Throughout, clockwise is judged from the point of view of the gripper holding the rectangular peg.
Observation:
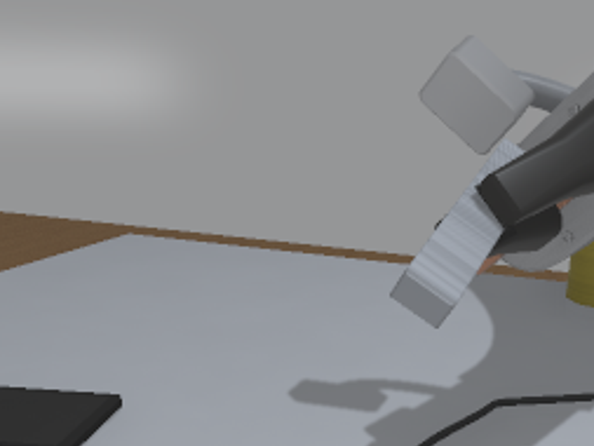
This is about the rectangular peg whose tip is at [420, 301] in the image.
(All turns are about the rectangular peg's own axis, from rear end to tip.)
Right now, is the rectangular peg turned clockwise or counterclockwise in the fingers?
Clockwise
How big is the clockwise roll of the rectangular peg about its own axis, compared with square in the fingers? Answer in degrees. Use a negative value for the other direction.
11
